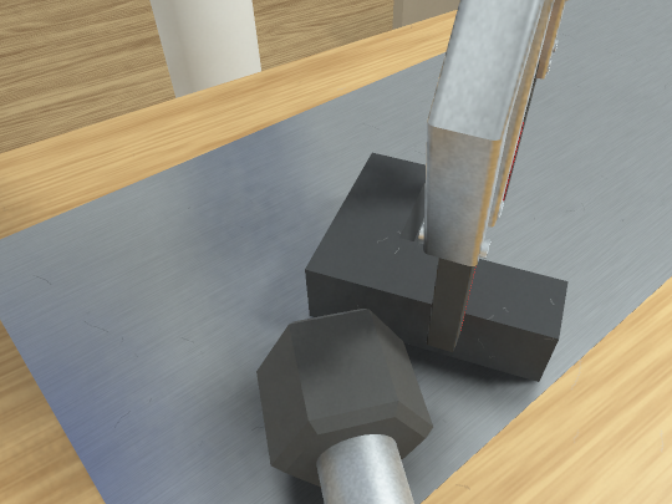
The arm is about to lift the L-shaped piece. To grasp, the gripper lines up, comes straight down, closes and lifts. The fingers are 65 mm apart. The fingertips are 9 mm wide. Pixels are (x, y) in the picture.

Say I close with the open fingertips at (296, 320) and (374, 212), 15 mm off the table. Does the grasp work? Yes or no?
No
